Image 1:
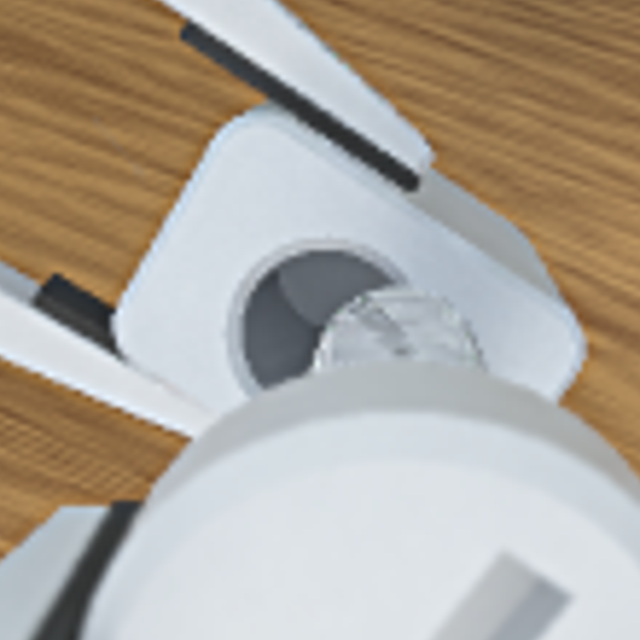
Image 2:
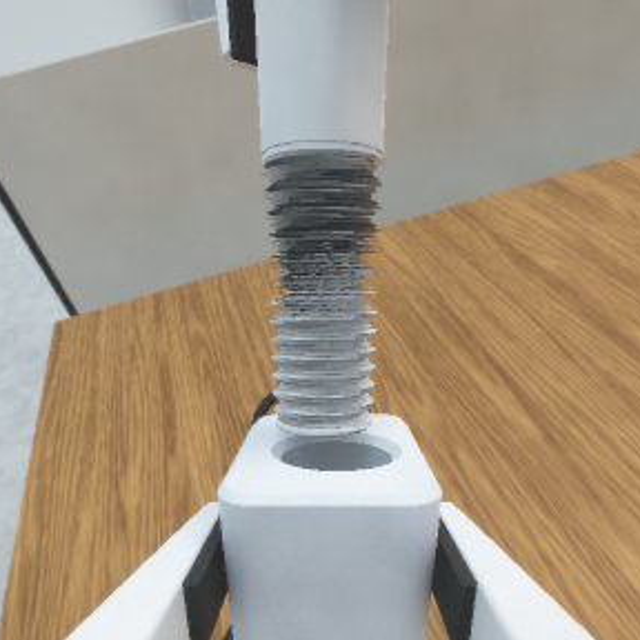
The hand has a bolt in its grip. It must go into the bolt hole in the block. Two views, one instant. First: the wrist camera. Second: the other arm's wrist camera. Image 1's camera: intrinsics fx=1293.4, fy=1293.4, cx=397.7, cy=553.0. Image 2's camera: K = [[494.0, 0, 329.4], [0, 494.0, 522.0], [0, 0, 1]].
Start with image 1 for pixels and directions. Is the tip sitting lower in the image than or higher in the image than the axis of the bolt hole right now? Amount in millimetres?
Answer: lower, 2.8 mm
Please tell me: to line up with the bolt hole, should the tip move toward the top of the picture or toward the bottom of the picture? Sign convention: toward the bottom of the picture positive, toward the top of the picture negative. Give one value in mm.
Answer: -2.8
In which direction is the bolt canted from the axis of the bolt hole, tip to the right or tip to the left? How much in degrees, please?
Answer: 0°
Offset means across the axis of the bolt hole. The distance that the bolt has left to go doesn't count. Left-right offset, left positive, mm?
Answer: -8.8 mm
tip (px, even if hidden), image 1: (399, 367)
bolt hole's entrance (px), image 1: (326, 339)
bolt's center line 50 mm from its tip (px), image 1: (399, 515)
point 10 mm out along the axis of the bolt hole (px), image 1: (321, 359)
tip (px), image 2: (323, 424)
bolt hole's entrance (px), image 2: (336, 448)
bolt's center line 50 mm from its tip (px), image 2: (322, 108)
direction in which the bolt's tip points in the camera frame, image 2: [0.00, 0.90, 0.44]
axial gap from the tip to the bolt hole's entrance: 2.2 mm
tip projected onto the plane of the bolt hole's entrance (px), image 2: (323, 435)
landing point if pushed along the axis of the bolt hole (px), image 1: (399, 362)
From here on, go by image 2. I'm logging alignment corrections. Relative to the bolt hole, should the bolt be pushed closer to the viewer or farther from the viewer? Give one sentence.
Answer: It should be pushed closer to the viewer.
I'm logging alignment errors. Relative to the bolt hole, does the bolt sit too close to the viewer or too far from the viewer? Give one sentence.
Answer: It sits too far from the viewer.
